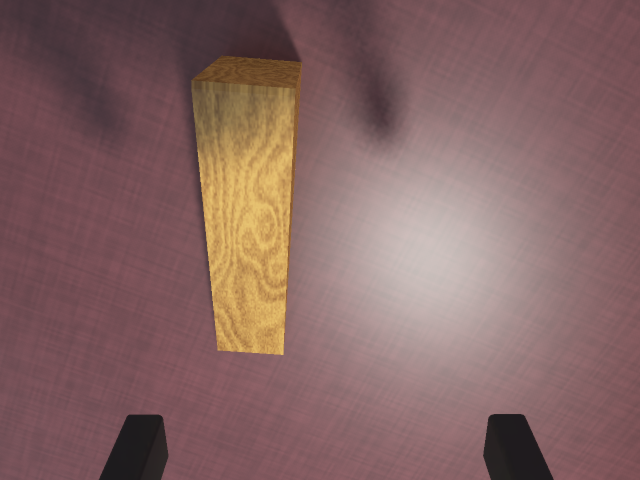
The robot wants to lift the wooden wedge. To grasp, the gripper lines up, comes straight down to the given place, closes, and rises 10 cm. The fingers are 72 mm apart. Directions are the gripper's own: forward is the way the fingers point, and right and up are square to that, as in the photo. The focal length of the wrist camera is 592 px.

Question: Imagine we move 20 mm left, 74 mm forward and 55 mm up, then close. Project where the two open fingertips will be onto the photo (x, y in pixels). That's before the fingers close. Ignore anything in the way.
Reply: (139, 120) and (376, 119)

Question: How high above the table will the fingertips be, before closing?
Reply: 19 mm

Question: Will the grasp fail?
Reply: No.
